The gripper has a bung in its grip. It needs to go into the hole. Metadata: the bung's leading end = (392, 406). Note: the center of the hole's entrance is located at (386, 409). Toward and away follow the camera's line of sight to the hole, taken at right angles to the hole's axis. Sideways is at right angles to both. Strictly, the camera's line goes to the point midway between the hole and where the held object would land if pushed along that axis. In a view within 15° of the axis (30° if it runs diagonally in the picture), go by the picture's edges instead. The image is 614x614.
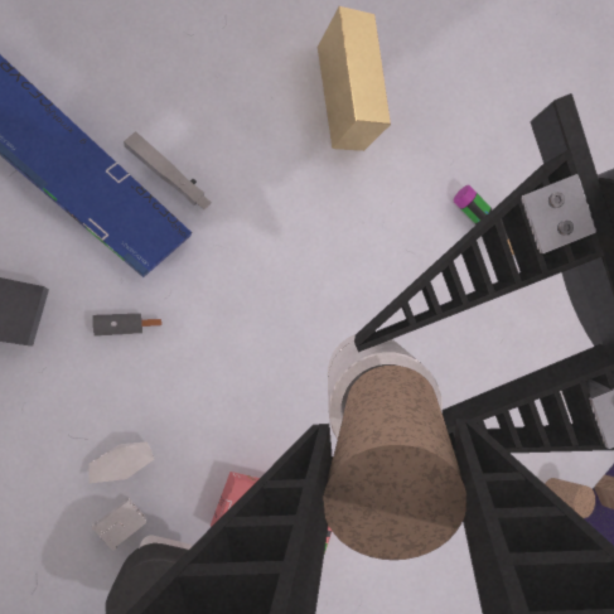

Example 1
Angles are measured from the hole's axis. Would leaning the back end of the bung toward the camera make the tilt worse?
No
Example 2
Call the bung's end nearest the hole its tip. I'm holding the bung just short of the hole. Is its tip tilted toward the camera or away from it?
Toward the camera.
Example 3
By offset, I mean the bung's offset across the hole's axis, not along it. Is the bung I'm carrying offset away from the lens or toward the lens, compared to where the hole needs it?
It's offset toward the lens.
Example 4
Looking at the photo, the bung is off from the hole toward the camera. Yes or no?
Yes
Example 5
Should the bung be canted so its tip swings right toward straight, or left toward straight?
Left
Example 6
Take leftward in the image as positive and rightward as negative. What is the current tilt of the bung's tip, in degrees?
-13°
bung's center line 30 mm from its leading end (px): (394, 489)
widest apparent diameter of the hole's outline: 92 px
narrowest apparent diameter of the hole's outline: 88 px
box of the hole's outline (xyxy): [340, 364, 431, 453]
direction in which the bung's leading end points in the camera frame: [-0.02, -0.34, 0.94]
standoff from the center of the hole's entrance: 9.8 mm
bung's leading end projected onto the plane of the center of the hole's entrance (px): (386, 396)
